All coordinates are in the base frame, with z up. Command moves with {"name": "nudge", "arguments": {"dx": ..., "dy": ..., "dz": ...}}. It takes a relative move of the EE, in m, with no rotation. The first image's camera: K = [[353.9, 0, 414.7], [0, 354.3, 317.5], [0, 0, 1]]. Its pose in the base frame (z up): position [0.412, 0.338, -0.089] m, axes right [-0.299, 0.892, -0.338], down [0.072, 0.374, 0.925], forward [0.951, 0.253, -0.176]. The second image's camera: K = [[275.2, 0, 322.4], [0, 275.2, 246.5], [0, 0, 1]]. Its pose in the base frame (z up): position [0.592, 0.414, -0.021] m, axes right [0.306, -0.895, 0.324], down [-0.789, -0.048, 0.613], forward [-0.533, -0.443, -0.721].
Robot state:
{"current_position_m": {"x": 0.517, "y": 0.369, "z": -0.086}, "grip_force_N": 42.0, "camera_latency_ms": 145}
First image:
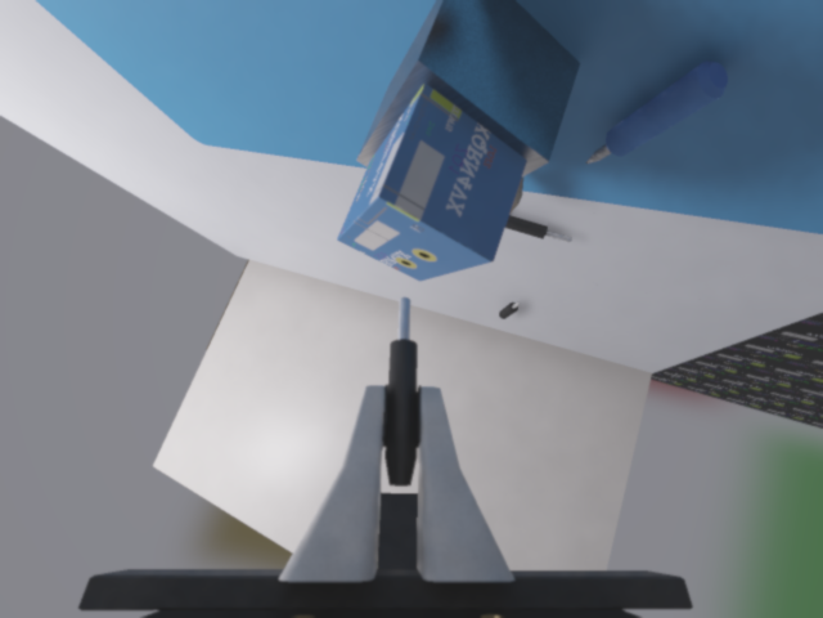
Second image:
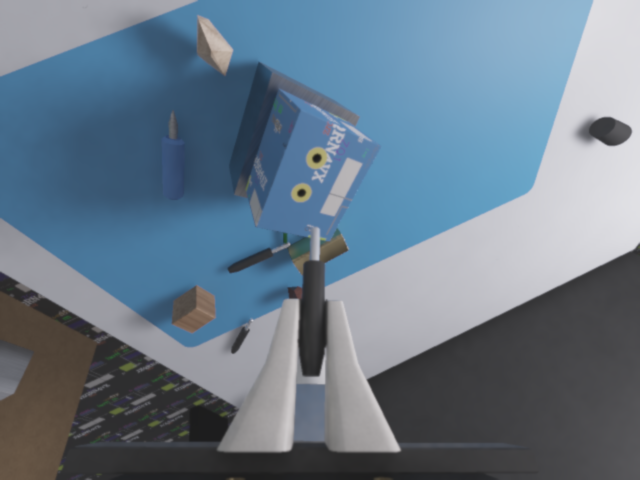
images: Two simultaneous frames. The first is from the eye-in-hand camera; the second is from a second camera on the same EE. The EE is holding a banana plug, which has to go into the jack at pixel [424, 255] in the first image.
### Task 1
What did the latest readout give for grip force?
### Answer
42.0 N
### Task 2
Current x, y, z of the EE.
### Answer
{"x": 0.517, "y": 0.369, "z": -0.086}
